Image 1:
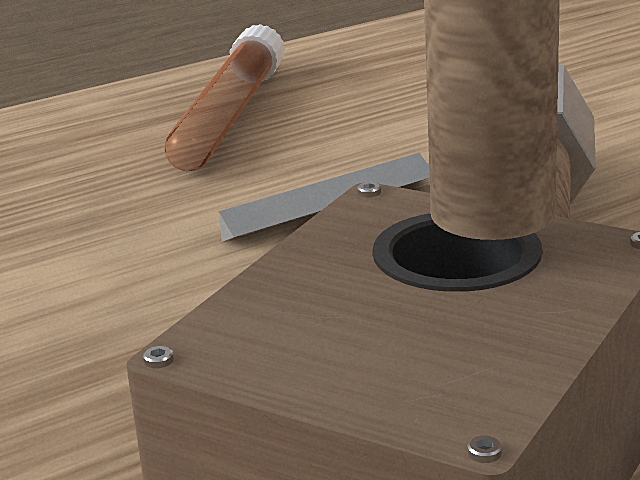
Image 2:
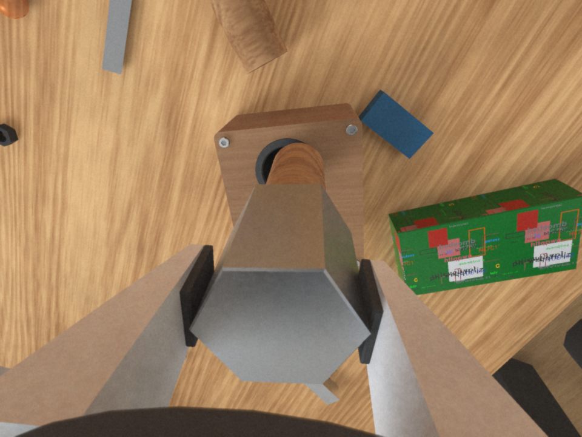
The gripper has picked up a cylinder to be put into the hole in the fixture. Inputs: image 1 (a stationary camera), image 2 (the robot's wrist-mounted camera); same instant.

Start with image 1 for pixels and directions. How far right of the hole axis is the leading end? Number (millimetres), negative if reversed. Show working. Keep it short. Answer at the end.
Leading end at (492, 211), hole at (456, 246)
Gap along the axis ≈ 7.7 mm
Pushed straight in, it lands at (492, 243)
Its miss has a component of 35.8 px right
Scale that way ≈ 4.66 px/mm
Offset = 35.8 / 4.66 = 7.7 mm
Answer: 7.7
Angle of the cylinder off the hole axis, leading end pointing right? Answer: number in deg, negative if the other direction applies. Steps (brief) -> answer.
Leading end at (492, 211)
30 mm back along its center line: (491, 78)
If it were straight, that would be at (493, 77)
The difference has a component of 1.6 px left
At about 4.97 px/mm, that's 1.6 / 4.97 = 0.3 mm
Its tail end leans asin(0.3 / 30) = 1° that way, so its leading end points right
Answer: 1
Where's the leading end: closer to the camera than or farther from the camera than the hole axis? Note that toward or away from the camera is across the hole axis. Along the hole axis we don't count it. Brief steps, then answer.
Image 1: leading end at (492, 211), hole at (456, 246)
Image 2: leading end at (298, 167), hole at (288, 171)
Let g be the gap along the axis, d the offset away from image 1's camera, and s the offset to the right in image 1
s ≈ 7.7 mm
In image 1 it looks 7.5 mm out along the axis: 0.89 g + 0.45 d - 0.01 s = 7.5
In image 2 it looks -3.0 mm out along the axis: 0.35 g - 0.7 d - 0.62 s = -3.0
Solving: g = 7.8 mm, d = 1.4 mm
Answer: Farther
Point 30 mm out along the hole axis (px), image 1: (455, 116)
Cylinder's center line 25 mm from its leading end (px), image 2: (295, 187)
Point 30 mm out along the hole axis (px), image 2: (283, 194)
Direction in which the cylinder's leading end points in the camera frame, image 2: [0.07, -0.47, 0.88]
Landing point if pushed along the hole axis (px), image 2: (298, 163)
